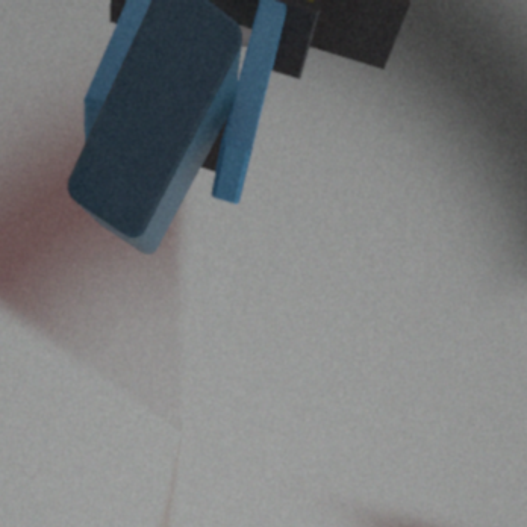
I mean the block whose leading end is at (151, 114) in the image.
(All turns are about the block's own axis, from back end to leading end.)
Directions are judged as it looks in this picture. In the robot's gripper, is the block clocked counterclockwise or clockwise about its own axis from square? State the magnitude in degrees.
17.5° clockwise
